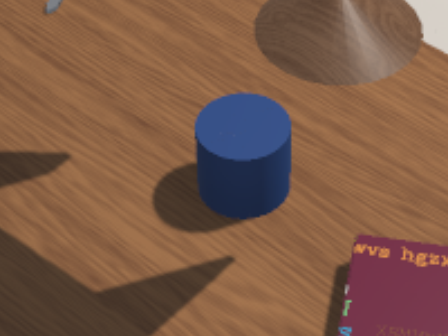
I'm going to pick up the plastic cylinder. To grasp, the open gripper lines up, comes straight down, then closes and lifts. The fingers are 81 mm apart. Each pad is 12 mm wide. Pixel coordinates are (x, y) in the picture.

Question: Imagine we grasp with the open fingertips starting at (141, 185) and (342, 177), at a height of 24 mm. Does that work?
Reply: No.
